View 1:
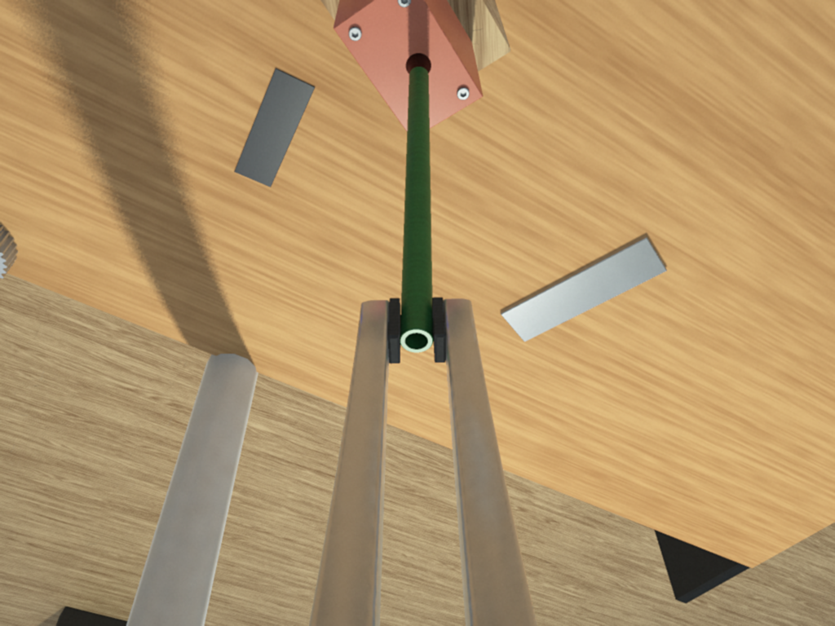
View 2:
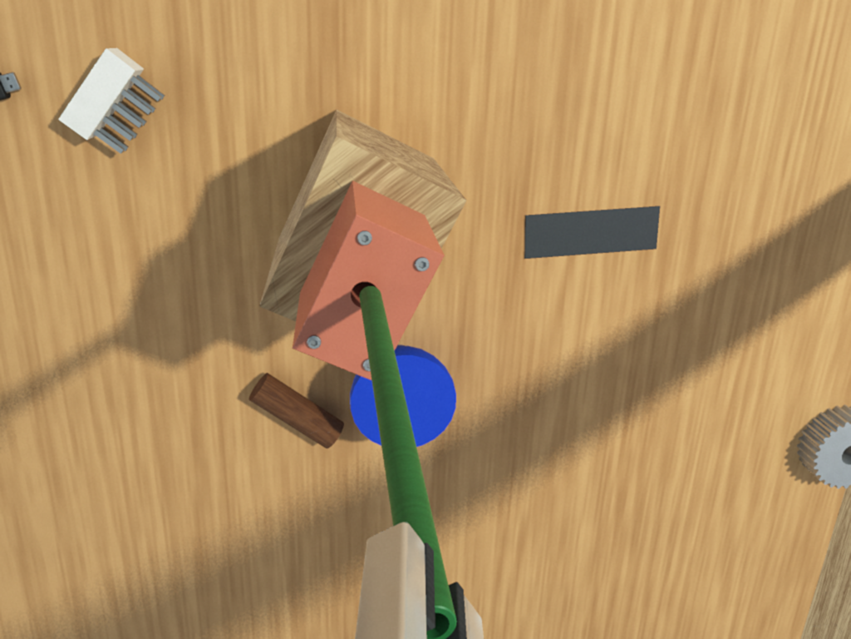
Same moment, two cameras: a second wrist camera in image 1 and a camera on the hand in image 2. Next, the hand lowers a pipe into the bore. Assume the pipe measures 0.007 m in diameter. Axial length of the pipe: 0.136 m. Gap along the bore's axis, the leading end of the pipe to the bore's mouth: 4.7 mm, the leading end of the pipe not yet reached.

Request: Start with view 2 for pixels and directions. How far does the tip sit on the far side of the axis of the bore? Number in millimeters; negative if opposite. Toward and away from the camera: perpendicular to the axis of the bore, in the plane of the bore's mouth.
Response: -0.9
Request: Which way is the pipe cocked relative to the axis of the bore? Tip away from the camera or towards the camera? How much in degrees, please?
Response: 1° towards
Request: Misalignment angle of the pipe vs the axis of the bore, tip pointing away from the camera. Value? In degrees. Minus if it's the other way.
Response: -1
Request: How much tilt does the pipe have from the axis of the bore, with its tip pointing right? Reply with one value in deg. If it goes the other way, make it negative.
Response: -1
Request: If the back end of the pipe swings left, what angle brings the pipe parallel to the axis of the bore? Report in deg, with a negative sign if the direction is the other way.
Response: 1
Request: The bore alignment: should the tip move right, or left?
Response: Left
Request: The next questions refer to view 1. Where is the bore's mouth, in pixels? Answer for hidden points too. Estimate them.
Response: (418,65)
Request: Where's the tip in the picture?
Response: (418,76)
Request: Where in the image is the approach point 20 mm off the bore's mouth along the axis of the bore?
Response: (419,88)
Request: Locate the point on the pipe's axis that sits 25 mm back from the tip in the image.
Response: (418,107)
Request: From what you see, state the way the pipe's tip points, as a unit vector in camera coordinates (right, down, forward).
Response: [0.01, -0.66, 0.75]
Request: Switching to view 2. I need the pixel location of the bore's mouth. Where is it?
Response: (364,294)
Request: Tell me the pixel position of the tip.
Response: (370,296)
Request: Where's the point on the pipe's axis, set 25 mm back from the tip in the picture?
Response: (376,326)
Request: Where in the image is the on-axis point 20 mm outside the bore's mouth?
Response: (367,317)
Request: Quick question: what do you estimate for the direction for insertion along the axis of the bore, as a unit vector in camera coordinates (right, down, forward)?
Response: [-0.11, -0.37, 0.92]
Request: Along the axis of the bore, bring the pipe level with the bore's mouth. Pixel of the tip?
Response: (369,291)
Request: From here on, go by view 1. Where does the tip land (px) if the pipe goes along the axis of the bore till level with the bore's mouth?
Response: (418,71)
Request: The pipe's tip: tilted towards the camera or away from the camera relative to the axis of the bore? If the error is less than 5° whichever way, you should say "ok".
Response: ok
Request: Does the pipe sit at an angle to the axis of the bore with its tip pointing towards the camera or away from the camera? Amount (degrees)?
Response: 1° towards
